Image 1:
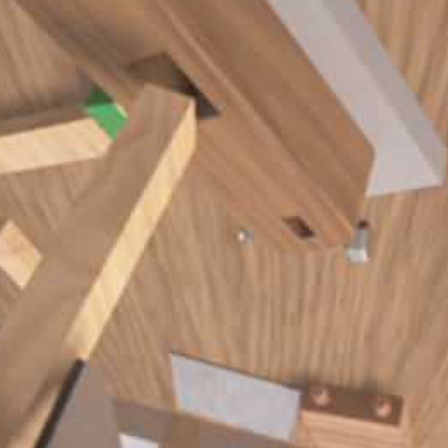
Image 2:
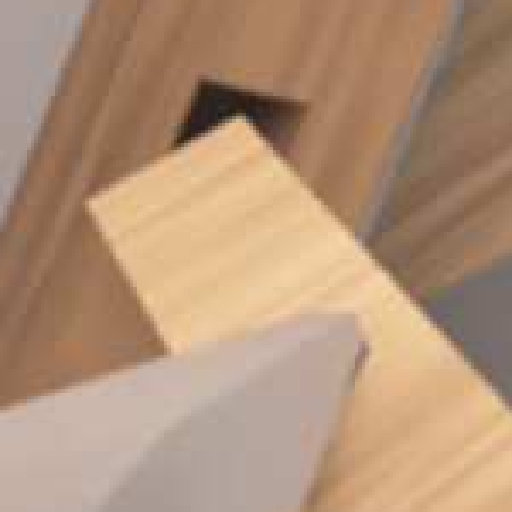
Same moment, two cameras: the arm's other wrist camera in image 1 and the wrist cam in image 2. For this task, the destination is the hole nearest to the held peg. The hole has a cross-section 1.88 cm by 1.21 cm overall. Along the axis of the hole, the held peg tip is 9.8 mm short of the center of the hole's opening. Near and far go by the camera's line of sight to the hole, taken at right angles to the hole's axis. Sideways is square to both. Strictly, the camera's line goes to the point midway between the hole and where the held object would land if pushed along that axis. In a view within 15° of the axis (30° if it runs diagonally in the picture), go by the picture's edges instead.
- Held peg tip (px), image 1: (171, 116)
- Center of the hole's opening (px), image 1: (172, 90)
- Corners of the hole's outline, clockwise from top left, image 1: (124, 66), (163, 51), (219, 114), (180, 125)
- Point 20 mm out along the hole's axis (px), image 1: (134, 159)
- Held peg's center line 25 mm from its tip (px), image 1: (116, 217)
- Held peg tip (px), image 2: (190, 192)
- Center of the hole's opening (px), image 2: (226, 169)
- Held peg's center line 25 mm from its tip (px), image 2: (257, 283)
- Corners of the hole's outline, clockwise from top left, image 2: (201, 81), (310, 108), (251, 252), (139, 233)
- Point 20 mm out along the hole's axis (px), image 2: (263, 235)
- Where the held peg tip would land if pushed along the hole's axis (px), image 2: (175, 161)
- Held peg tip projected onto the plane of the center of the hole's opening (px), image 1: (189, 83)
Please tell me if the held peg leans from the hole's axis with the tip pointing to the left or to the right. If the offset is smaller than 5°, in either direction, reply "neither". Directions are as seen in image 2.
neither
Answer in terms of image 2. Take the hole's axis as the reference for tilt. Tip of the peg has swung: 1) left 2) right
1
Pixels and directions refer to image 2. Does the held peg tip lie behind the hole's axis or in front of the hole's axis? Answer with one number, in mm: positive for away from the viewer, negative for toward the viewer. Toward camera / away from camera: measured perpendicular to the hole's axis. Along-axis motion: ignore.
-3.3
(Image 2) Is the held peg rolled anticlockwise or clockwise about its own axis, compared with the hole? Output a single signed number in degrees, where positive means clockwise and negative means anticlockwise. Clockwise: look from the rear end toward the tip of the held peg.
42
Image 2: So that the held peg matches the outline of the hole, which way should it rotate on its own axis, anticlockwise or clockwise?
Anticlockwise
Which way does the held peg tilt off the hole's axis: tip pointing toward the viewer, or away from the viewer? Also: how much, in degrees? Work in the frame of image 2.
1° toward
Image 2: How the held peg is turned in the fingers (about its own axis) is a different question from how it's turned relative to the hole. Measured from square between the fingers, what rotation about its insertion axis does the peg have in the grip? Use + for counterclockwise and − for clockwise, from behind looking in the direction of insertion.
17°
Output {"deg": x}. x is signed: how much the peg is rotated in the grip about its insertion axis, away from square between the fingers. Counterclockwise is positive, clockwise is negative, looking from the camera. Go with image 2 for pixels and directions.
{"deg": 17}
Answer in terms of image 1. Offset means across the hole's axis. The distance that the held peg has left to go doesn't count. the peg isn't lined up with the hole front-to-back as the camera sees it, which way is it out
forward, toward the camera
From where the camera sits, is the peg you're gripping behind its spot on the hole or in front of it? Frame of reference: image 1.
In front
